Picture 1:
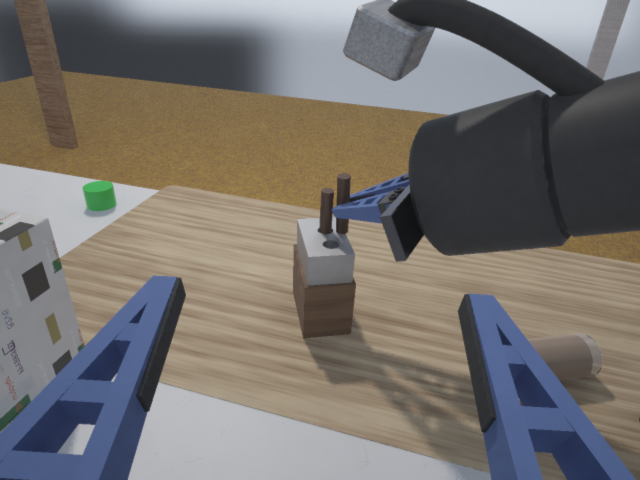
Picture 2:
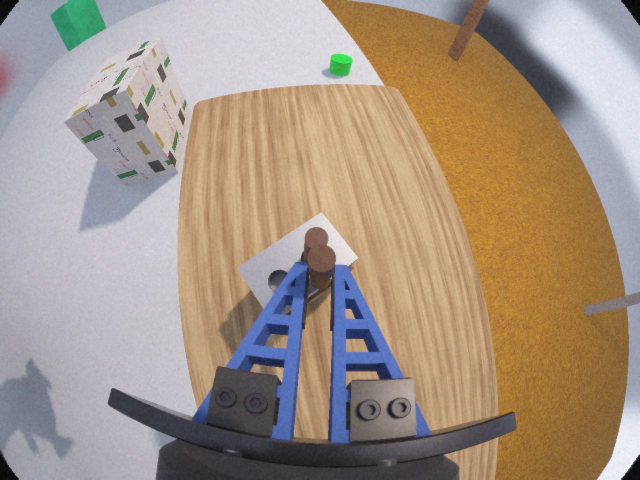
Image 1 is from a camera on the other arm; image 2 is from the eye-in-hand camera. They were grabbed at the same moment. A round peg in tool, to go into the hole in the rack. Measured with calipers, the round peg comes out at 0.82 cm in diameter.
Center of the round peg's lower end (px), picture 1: (342, 230)
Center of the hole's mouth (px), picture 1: (330, 244)
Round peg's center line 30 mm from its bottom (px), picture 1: (343, 189)
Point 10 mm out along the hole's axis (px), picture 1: (331, 230)
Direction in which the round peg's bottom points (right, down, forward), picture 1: [0.00, 0.83, 0.55]
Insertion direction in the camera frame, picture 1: [-0.05, 0.86, 0.50]
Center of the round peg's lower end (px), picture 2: (320, 280)
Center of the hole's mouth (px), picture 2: (279, 281)
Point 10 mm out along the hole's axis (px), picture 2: (277, 277)
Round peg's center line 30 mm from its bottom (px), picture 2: (321, 265)
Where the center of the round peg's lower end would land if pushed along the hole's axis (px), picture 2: (319, 281)
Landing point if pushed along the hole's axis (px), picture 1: (342, 232)
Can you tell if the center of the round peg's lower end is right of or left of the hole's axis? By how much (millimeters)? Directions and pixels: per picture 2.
Right, 17.9 mm
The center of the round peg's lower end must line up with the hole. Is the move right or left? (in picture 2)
Left
